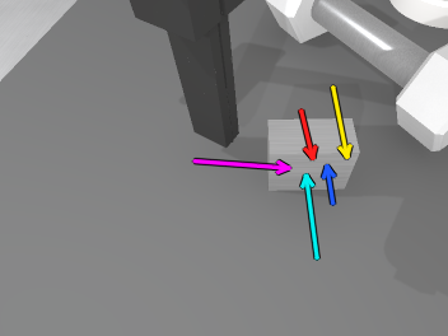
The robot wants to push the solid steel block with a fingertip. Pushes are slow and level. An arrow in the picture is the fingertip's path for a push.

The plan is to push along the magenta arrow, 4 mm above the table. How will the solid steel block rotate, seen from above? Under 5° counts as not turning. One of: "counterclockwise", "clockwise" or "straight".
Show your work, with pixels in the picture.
The push goes from [194, 161] to [288, 168].
In the picture, it goes mostly right.
The center of mass is at [308, 156]. Projected to the push's height, it's at [305, 169].
The push's line passes through the center of mass.
Pushing right, through the center of mass, slides it with almost no turn.
Answer: straight
